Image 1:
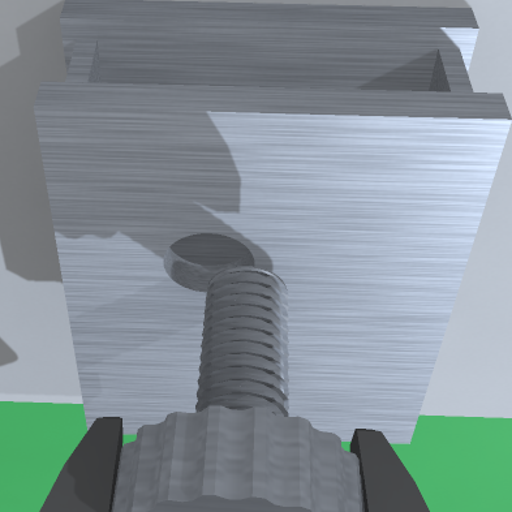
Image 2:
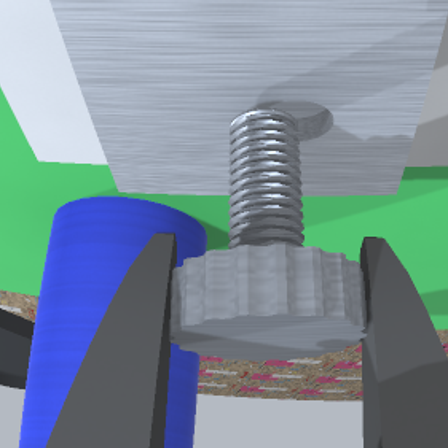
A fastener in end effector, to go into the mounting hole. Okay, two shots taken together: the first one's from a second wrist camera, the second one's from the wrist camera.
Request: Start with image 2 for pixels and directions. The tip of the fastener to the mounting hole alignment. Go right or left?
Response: Right
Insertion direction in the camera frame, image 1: [0.03, -0.65, 0.76]
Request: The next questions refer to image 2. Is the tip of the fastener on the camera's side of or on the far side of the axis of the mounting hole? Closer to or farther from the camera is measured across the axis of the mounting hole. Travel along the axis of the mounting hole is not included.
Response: Camera's side
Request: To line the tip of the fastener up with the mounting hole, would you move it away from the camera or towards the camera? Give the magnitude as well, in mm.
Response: Away, 3 mm
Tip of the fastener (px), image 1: x=247, y=290
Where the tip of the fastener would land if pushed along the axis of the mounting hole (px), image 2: x=264, y=113
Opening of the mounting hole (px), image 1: x=208, y=263
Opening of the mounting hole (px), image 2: x=296, y=121
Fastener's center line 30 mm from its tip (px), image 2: x=267, y=293
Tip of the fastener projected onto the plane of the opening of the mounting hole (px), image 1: x=247, y=277
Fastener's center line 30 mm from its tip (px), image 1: x=238, y=493
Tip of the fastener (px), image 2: x=263, y=125
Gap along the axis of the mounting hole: 2 mm
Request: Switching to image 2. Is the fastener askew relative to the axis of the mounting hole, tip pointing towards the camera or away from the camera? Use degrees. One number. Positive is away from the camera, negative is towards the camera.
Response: -1
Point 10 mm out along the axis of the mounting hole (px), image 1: x=206, y=321
